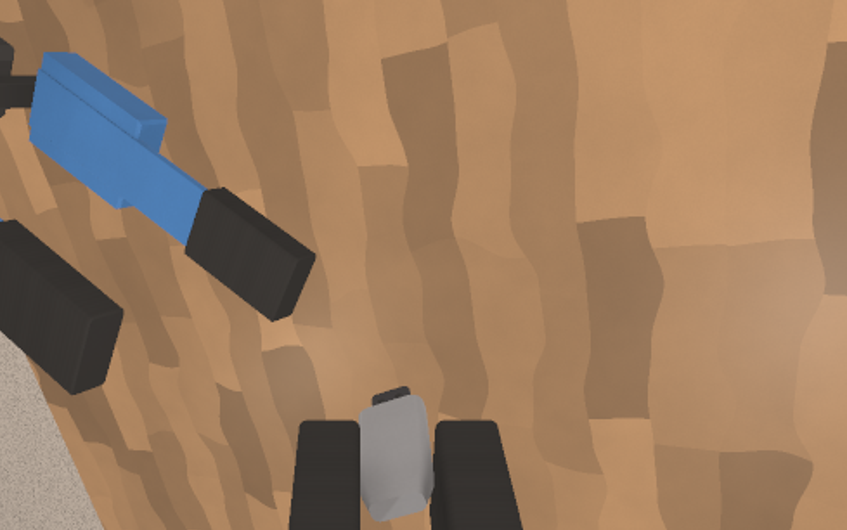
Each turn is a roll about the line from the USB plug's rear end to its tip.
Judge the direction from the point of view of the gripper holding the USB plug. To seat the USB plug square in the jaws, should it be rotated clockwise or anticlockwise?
clockwise
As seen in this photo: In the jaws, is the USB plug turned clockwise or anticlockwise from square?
anticlockwise
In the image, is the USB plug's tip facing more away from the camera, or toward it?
away
